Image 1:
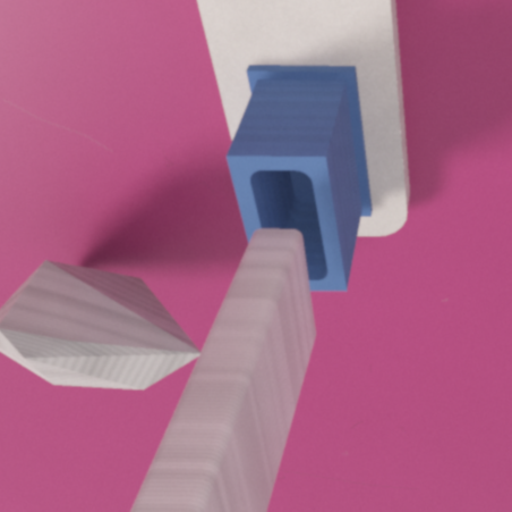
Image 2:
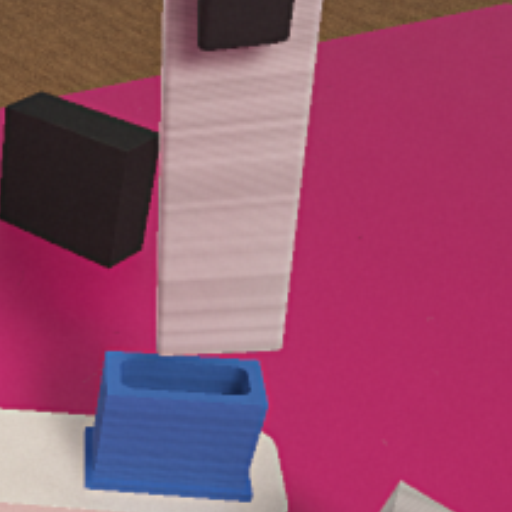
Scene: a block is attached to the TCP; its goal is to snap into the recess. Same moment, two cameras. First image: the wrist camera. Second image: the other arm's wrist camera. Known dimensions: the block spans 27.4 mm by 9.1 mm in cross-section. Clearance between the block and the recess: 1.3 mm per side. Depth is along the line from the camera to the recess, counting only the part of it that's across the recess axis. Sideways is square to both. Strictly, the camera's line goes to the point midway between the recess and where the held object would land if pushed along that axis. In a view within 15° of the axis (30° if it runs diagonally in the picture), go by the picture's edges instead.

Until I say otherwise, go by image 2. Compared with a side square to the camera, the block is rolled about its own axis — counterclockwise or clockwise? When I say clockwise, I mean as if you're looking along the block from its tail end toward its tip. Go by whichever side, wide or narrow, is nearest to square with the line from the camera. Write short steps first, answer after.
Across its tip, its midline runs from (158, 346) to (277, 340)
Square to the camera, that would run from (158, 342) to (278, 344)
So it's rolled about 7° counterclockwise
Final answer: Counterclockwise

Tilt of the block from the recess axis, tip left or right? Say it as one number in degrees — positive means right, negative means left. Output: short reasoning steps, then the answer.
Tip at (217, 343)
50 mm back along its center line: (231, 135)
If it were straight, that would be at (268, 133)
The difference has a component of 35.7 px left
At about 5.22 px/mm, that's 35.7 / 5.22 = 6.8 mm
Its tail end leans asin(6.8 / 50) = 8° that way, so its tip points right
Final answer: 8

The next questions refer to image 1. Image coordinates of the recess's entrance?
(290, 228)

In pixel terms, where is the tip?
(286, 285)

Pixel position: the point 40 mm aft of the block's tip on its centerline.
(227, 452)

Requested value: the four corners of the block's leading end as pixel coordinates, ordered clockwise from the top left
(255, 229), (299, 229), (314, 336), (274, 335)

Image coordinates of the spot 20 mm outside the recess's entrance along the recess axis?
(269, 305)

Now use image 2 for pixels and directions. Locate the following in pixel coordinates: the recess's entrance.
(184, 377)

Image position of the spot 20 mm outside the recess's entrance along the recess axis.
(200, 305)

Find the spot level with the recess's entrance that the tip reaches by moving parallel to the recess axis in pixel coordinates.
(208, 378)

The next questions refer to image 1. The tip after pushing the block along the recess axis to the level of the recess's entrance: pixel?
(296, 249)

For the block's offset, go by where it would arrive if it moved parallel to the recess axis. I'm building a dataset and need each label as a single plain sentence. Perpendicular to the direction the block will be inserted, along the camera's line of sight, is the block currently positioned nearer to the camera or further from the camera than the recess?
It is positioned further from the camera.

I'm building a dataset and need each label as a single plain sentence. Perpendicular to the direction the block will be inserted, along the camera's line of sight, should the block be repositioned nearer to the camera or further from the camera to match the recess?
It should be repositioned nearer to the camera.
